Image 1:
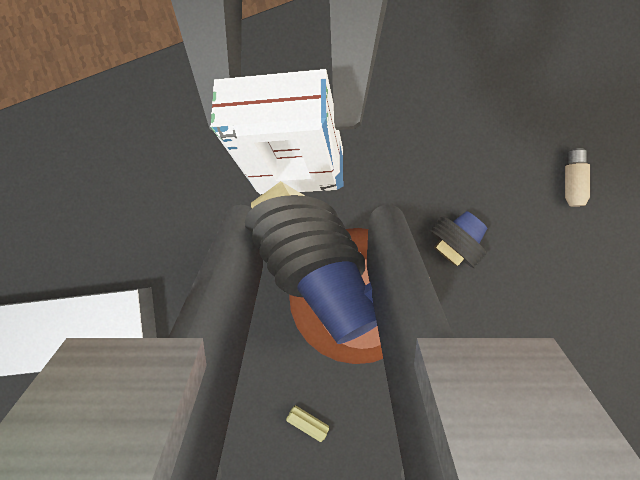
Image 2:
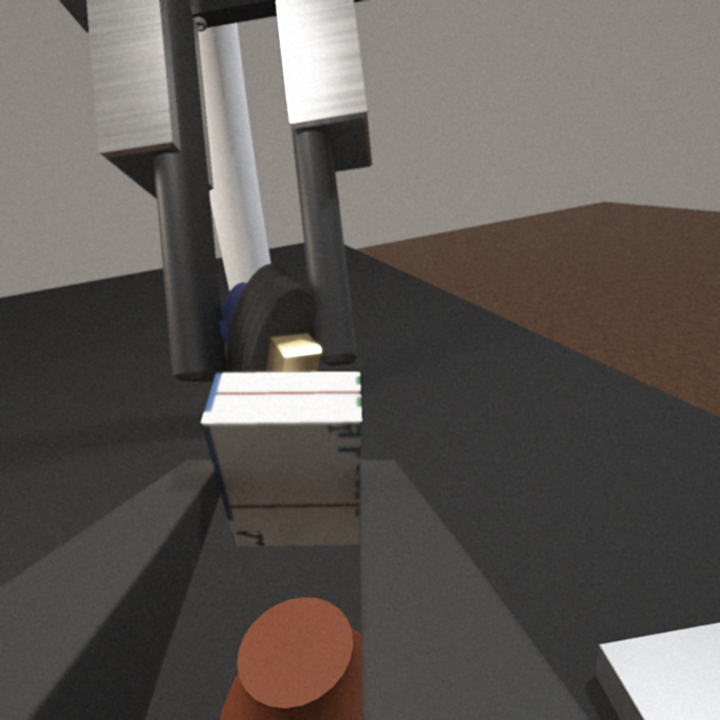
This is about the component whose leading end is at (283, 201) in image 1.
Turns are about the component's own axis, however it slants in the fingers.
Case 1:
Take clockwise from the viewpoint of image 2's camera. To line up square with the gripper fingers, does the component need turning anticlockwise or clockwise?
anticlockwise
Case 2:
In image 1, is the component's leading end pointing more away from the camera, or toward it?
away
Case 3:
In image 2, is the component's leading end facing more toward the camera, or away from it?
toward
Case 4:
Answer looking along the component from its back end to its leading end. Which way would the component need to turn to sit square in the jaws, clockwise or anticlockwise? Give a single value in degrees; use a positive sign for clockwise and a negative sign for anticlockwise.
22.9
